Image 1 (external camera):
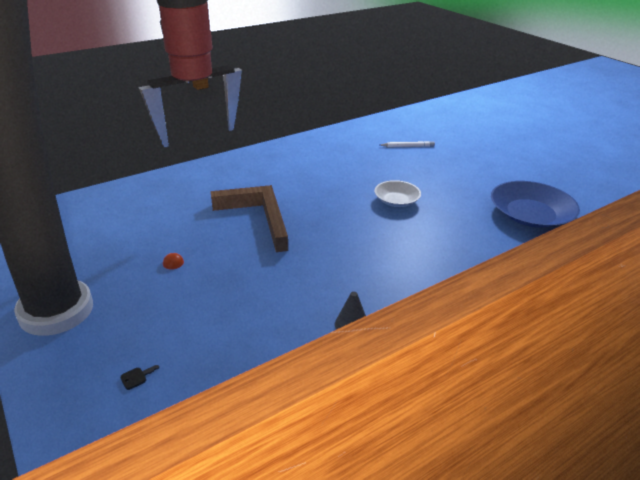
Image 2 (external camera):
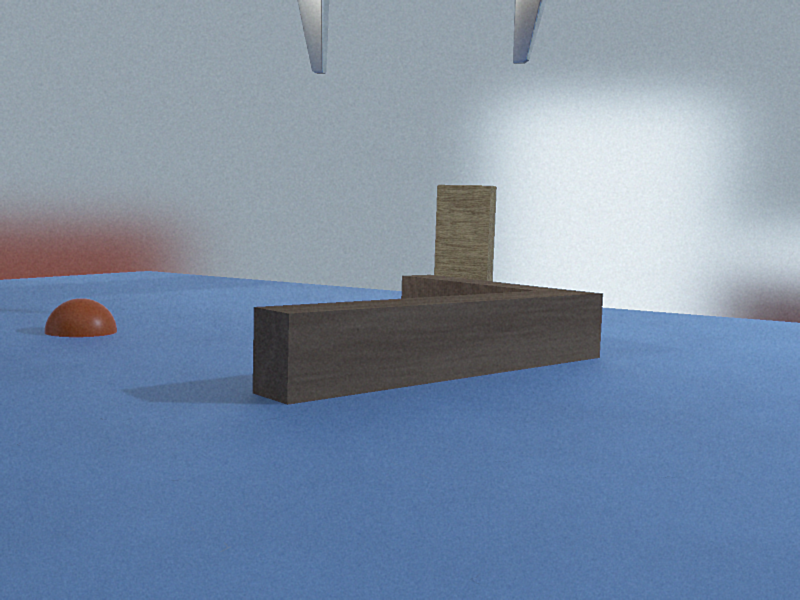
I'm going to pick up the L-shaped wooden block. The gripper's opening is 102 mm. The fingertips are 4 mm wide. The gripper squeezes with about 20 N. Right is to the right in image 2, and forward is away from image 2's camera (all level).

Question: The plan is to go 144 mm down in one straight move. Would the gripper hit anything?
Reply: Yes
